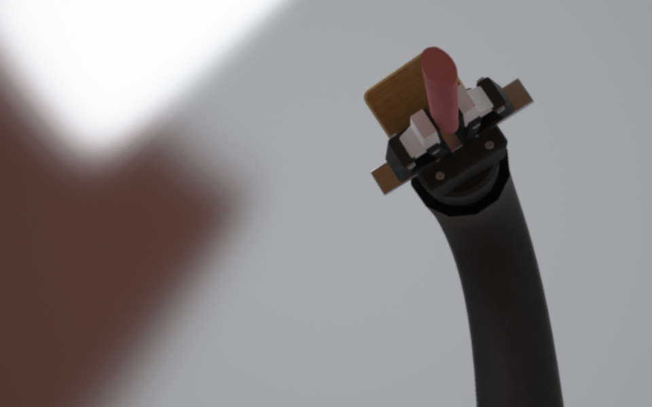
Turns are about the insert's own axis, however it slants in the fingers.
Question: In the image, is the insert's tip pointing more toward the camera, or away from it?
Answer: Toward
